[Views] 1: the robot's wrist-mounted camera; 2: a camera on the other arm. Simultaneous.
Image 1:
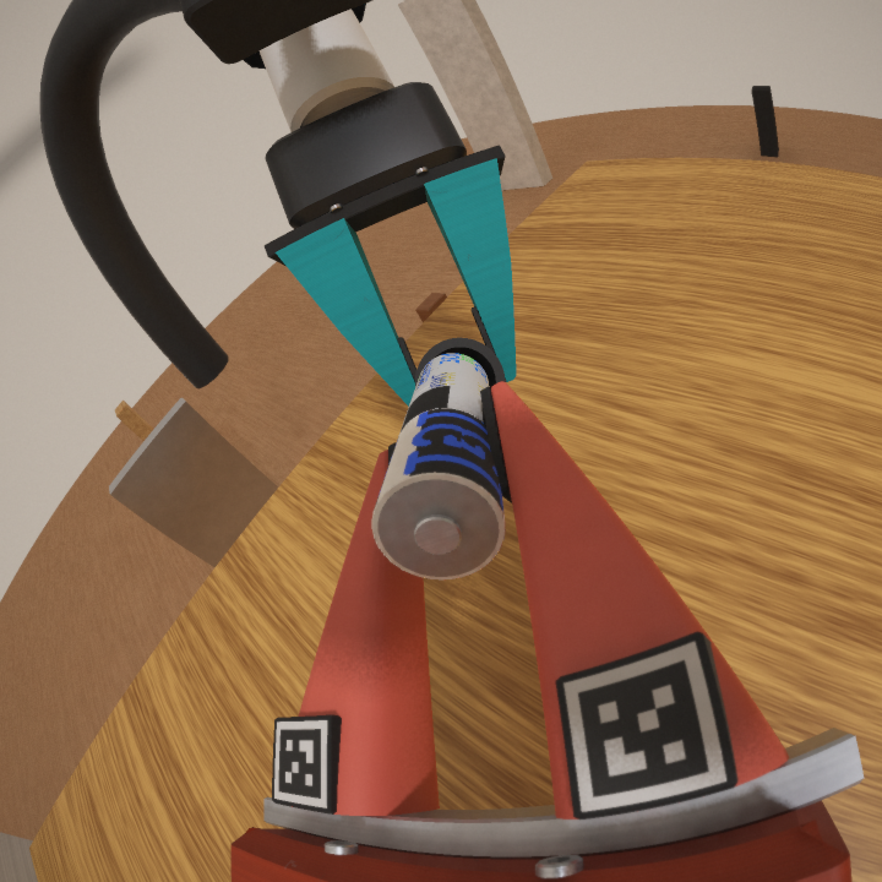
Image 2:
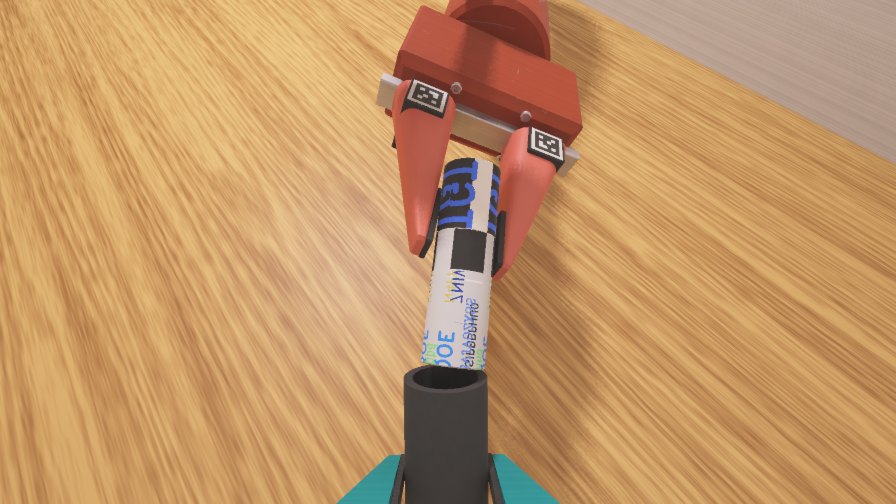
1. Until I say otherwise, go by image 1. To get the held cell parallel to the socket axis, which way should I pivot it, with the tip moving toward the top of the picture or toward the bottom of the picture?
Down
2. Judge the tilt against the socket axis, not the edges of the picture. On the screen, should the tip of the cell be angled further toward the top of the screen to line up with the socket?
No
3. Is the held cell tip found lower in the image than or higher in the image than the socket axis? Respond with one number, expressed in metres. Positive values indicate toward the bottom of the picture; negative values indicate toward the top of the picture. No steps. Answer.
+0.001
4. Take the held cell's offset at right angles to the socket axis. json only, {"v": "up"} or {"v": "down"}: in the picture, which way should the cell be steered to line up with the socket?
{"v": "up"}
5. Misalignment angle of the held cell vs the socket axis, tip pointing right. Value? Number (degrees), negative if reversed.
+1
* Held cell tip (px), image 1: (453, 387)
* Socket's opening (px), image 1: (460, 382)
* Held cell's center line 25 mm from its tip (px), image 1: (449, 419)
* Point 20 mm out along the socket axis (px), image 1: (459, 384)
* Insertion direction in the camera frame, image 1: [0.05, -0.15, 0.99]
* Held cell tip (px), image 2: (452, 366)
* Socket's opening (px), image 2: (445, 376)
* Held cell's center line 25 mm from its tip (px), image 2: (460, 290)
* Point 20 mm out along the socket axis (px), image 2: (444, 315)
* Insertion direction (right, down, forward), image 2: [0.01, 1.00, 0.03]
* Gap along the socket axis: 0.003 m
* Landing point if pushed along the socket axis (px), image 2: (452, 376)
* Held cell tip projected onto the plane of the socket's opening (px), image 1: (453, 386)
